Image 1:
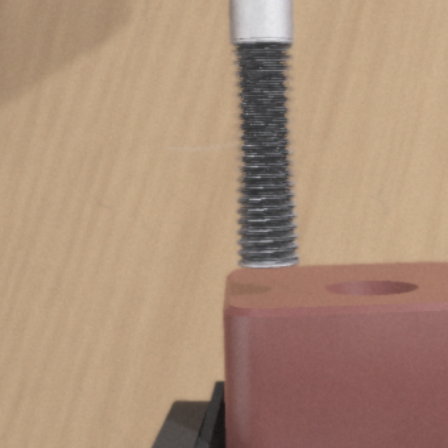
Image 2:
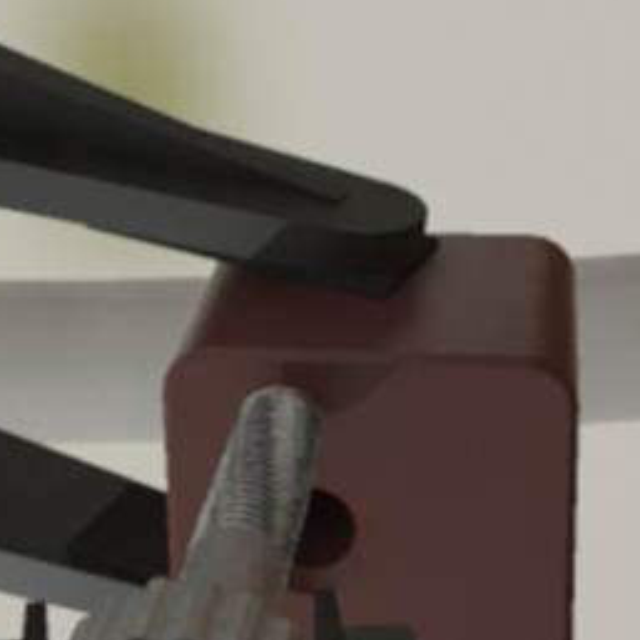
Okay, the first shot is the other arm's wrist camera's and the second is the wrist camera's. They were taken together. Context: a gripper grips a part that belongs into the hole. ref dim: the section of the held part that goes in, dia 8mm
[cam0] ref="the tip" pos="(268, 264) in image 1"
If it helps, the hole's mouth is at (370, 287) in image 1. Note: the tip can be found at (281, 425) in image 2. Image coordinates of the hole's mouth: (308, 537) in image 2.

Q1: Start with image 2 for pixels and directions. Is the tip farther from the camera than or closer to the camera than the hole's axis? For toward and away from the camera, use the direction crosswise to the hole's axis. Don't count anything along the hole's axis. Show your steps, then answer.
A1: Image 2: tip at (281, 425), hole at (308, 537)
Image 1: tip at (268, 264), hole at (370, 287)
Let g be the gap along the axis, d the offset away from image 2's camera, and s the offset to the right in image 2
s ≈ -5.0 mm
In image 2 it looks -8.9 mm out along the axis: 0.48 g + 0.88 d + 0.02 s = -8.9
In image 1 it looks 3.0 mm out along the axis: 0.99 g - 0.02 d + 0.15 s = 3.0
Solving: g = 3.5 mm, d = -11.9 mm
=> closer
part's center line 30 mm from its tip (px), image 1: (261, 18)
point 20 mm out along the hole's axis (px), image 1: (367, 128)
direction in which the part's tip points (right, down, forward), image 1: [0.02, 1.00, 0.07]
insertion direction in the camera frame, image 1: [0.02, 1.00, 0.07]
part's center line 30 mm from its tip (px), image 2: (229, 589)
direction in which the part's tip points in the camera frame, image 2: [0.20, -0.33, 0.92]
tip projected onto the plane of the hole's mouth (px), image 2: (286, 409)
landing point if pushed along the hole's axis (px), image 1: (269, 293)
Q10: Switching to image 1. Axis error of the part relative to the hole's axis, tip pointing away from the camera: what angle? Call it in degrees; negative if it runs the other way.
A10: 0
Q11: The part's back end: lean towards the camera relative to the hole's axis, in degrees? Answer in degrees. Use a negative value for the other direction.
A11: 0
